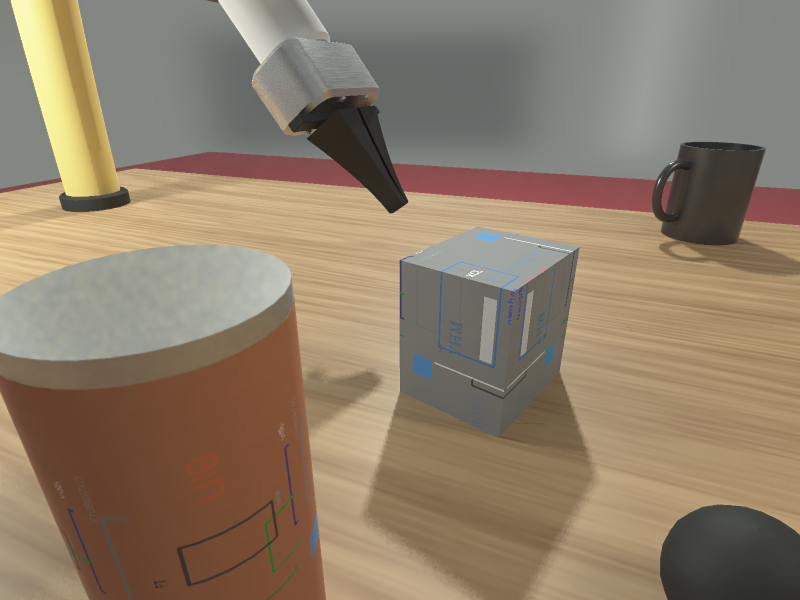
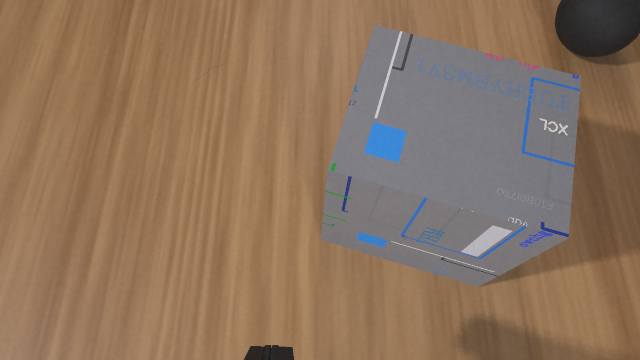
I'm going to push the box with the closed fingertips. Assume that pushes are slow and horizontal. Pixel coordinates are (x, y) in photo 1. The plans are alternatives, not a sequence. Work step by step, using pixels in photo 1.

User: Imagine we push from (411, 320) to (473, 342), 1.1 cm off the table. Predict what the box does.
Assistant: Center of mass: (487, 321)
Looking along the push, its line passes 2.1 cm left of the center of mass.
Pushing on the left turns it clockwise.
Answer: It slides, and turns clockwise by about 10° (seen from above).

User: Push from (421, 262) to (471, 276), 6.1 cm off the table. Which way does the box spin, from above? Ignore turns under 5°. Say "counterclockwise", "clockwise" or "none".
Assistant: Center of mass: (487, 321)
Looking along the push, its line passes 1.3 cm left of the center of mass.
Pushing on the left turns it clockwise.
Answer: clockwise

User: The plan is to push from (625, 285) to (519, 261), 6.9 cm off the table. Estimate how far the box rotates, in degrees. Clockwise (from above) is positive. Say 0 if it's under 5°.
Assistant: Center of mass: (487, 321)
Looking along the push, its line passes 3.6 cm right of the center of mass.
Pushing on the right turns it counterclockwise.
Answer: -46
